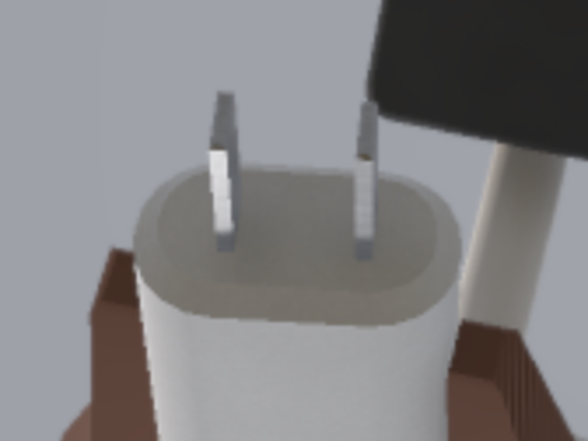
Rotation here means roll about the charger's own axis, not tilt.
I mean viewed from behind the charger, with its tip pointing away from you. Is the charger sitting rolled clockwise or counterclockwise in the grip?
Clockwise
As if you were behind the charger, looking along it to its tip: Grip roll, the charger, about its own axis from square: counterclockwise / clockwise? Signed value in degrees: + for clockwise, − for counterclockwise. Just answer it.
10
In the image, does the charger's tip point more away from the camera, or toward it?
Toward
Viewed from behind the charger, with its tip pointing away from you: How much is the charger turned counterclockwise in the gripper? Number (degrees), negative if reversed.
-10
